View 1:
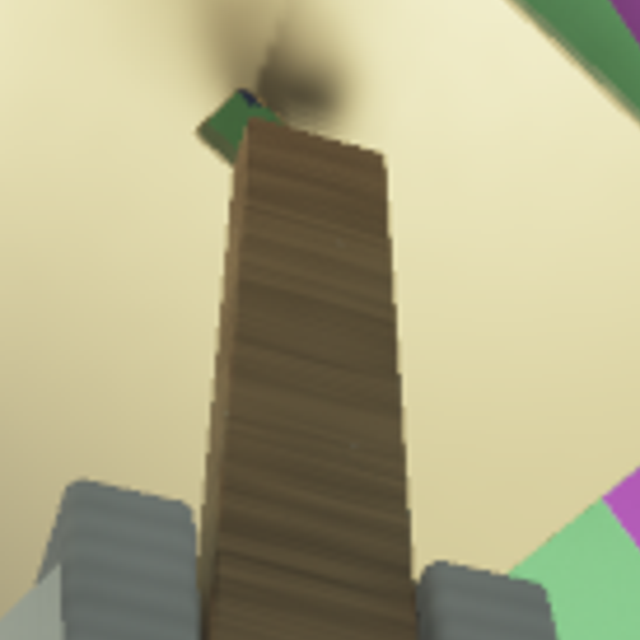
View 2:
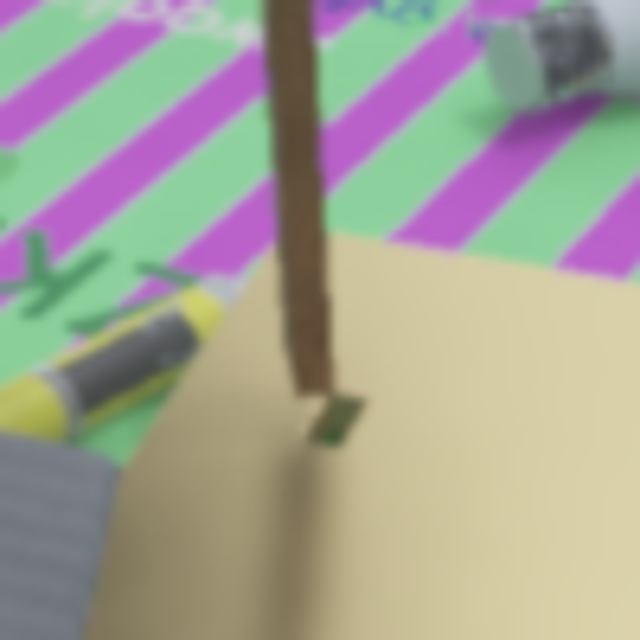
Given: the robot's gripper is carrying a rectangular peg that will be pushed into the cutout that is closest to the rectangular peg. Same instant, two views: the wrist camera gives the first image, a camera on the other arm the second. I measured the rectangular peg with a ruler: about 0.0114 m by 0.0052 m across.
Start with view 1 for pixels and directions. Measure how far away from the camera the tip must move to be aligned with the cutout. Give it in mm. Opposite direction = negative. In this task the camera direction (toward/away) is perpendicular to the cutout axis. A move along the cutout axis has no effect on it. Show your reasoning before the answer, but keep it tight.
View 1: tip at (308, 162), cutout at (269, 154)
View 2: tip at (309, 370), cutout at (334, 419)
Let g be the gap along the axis, d the offset away from view 1's camera, and s the offset to the right in view 1
s ≈ 3.0 mm
In view 1 it looks 1.2 mm out along the axis: 0.43 g + 0.9 d - 0.02 s = 1.2
In view 2 it looks 6.4 mm out along the axis: 0.83 g + 0.34 d + 0.44 s = 6.4
Solving: g = 6.9 mm, d = -1.9 mm
So: +1.9
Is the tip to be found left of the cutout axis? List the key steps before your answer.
Tip at (308, 162), cutout at (269, 154)
Gap along the axis ≈ 6.8 mm
Pushed straight in, it lands at (301, 127)
Its miss has a component of 37.0 px right
Scale that way ≈ 12.22 px/mm
Offset = 37.0 / 12.22 = 3.0 mm
So: No
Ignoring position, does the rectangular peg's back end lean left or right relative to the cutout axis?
Left
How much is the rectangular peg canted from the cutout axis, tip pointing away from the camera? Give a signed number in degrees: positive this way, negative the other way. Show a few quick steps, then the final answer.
Tip at (308, 162)
50 mm back along its center line: (305, 433)
If it were straight, that would be at (379, 498)
The difference has a component of 74.8 px closer to the camera
At about 13.4 px/mm, that's 74.8 / 13.4 = 5.6 mm
Its back end leans asin(5.6 / 50) = 6° that way, so its tip points farther from the camera
So: +6
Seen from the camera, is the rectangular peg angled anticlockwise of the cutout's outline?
Yes
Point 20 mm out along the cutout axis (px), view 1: (289, 265)
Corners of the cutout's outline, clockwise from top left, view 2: (328, 392), (367, 399), (340, 447), (300, 440)
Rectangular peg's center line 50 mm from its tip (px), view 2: (289, 40)
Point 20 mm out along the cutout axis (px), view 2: (335, 287)
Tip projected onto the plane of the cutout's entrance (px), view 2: (309, 414)
